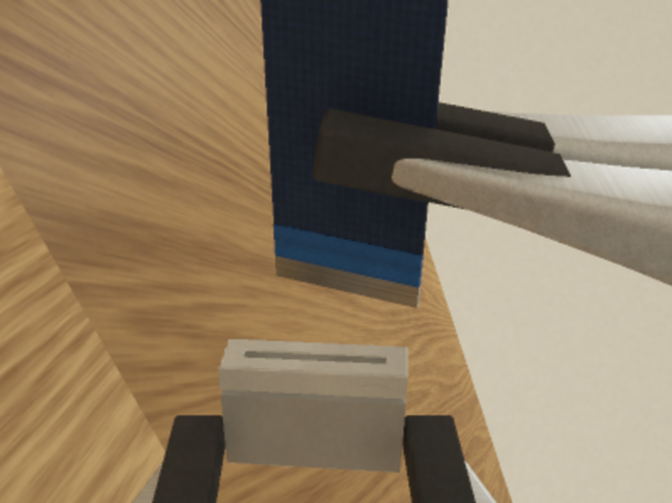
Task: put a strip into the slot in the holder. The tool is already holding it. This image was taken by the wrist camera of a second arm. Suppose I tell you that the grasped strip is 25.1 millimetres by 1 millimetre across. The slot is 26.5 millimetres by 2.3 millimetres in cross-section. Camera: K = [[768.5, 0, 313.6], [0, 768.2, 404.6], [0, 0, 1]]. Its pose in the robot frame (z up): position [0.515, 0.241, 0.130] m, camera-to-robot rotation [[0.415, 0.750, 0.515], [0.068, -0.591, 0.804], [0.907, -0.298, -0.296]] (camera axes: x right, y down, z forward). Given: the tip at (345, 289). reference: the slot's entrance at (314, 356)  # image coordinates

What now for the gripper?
Swing the strip's tail end 8 degrees away from the camera, pivoting on its tip. Roll it 17 degrees counterclockwise, as seen from its tail end. Shift the strip 5.3 mm left and 5.5 mm away from the camera. Then push it straight in.
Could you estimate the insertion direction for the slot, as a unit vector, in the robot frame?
[0.91, 0.00, -0.41]
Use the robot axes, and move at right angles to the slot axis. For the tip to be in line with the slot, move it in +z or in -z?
-z
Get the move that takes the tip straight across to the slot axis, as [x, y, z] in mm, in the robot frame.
[-2.3, 5.2, -5.1]
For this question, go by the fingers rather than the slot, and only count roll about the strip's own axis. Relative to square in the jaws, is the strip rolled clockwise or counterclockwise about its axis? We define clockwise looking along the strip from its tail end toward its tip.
clockwise
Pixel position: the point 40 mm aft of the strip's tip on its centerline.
(349, 38)
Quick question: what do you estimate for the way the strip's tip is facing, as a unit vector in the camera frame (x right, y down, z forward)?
[0.02, 0.72, 0.70]
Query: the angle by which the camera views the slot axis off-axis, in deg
57 degrees
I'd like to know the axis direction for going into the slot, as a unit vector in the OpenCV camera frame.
[0.00, 0.81, 0.59]
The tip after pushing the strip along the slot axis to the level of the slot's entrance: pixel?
(343, 372)
